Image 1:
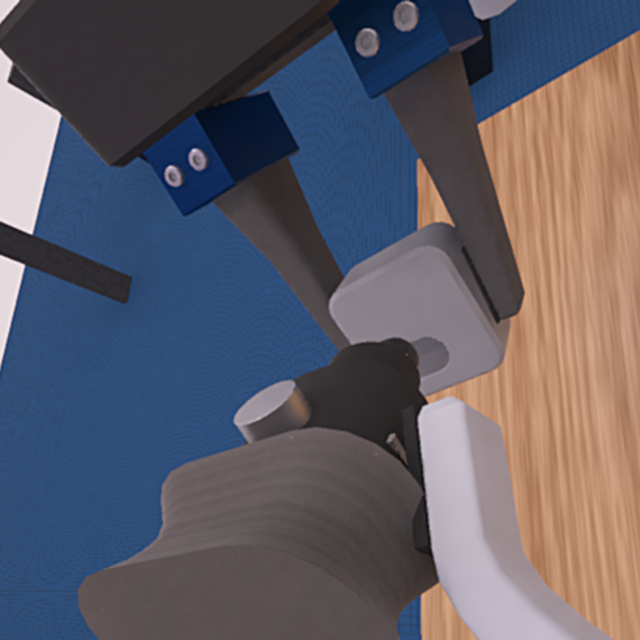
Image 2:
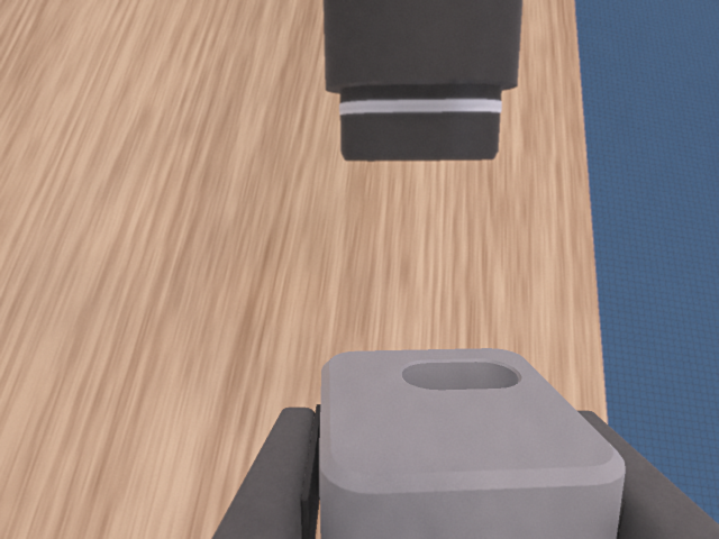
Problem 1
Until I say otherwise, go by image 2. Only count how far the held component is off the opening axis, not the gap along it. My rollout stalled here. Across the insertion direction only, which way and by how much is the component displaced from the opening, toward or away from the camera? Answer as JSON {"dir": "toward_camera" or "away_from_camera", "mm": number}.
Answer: {"dir": "toward_camera", "mm": 18.2}

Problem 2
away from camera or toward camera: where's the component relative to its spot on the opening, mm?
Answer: toward camera, 18.2 mm

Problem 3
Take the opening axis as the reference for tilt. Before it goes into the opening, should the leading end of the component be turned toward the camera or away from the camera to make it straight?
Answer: toward

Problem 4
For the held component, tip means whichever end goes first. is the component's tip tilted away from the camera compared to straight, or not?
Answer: yes

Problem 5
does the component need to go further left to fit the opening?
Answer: no
